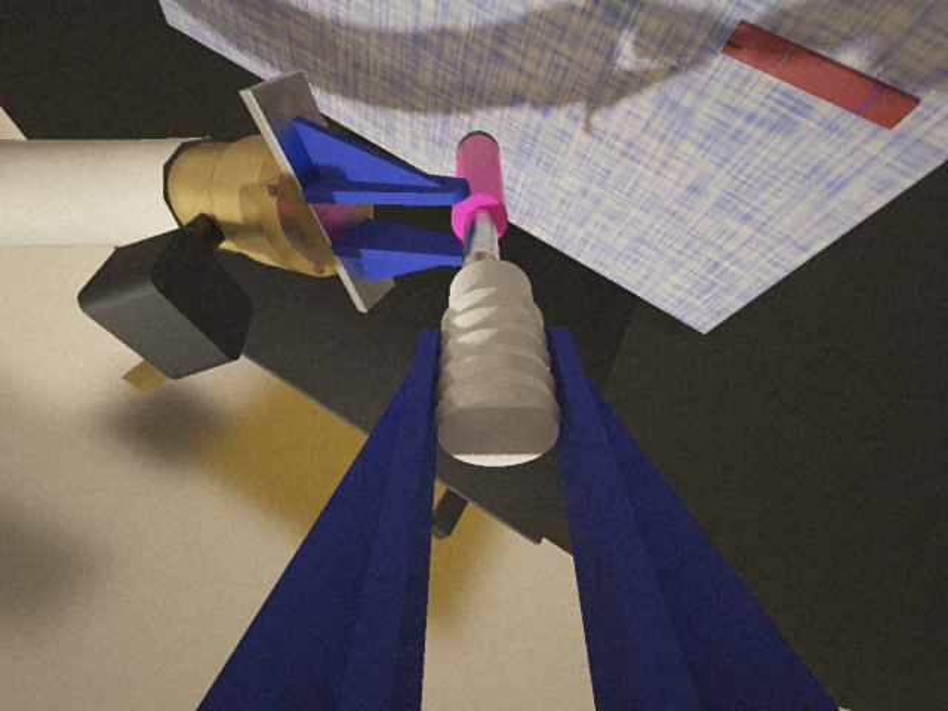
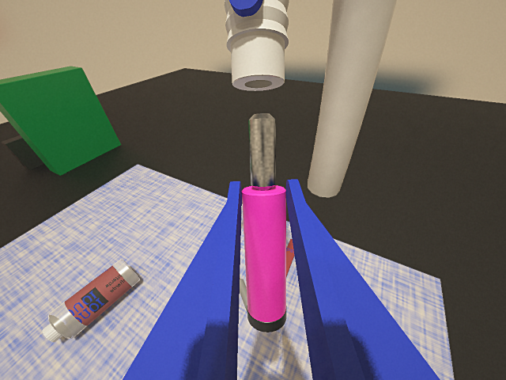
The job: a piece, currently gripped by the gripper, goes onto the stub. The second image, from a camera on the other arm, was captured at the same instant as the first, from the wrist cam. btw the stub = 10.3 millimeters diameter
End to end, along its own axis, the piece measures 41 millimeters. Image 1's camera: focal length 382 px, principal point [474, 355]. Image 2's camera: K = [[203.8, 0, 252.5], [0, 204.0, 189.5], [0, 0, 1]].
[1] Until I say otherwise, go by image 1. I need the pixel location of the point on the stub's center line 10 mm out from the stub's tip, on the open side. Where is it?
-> [481, 294]
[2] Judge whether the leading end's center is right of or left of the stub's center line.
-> Right
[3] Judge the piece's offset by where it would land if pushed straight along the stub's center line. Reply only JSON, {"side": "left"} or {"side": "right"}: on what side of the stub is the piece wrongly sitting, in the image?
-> {"side": "right"}
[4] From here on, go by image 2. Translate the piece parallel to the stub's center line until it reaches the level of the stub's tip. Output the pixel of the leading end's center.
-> [259, 115]
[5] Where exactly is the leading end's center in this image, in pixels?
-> [258, 84]
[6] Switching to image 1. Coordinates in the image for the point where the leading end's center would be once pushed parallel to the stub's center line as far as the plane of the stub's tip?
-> [489, 268]
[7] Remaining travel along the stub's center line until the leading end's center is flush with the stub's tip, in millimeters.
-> 11.3 mm
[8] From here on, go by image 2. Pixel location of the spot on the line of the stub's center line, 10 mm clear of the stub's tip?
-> [260, 86]
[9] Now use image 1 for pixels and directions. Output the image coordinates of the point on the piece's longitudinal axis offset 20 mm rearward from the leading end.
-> [493, 351]
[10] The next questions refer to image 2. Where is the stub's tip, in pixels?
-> [261, 114]
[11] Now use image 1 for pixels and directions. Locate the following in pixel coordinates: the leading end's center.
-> [490, 293]
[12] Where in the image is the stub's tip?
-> [481, 272]
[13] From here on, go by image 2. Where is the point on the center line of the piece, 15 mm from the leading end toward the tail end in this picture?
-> [257, 39]
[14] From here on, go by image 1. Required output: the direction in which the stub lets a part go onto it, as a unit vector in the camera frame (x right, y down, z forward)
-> [0.00, -0.72, 0.70]
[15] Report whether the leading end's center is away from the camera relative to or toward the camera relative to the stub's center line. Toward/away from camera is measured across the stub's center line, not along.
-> Toward
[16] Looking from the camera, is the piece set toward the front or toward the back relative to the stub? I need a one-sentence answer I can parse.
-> It is set toward the front.
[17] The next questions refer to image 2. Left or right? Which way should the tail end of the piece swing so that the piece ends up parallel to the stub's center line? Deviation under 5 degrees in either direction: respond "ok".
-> ok
